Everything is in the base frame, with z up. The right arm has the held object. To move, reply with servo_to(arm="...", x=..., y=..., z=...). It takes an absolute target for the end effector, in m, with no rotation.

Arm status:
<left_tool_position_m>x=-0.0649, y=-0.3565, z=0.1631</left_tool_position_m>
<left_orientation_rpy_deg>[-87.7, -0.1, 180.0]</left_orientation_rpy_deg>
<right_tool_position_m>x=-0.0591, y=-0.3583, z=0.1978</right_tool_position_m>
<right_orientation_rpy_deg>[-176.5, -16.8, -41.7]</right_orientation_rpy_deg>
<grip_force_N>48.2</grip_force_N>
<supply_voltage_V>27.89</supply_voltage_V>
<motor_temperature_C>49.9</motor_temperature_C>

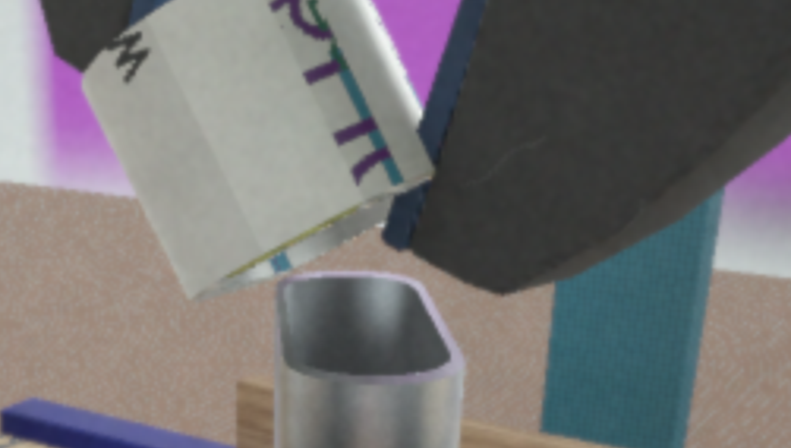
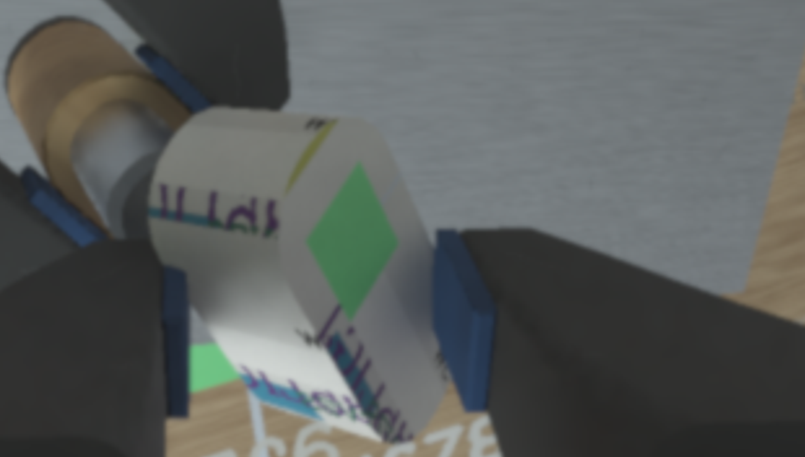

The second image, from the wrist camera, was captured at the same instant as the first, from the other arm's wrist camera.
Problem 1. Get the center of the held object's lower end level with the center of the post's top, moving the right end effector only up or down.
servo_to(arm="right", x=-0.0591, y=-0.3583, z=0.1909)

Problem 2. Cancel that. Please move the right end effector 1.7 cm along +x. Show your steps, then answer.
Now at x=-0.0591, y=-0.3583, z=0.1978
Move by x=0.0170, y=0.0000, z=0.0000
x: -0.0591 + 0.0170 = -0.0421
y: -0.3583 + 0.0000 = -0.3583
z: 0.1978 + 0.0000 = 0.1978
Answer: servo_to(arm="right", x=-0.0421, y=-0.3583, z=0.1978)
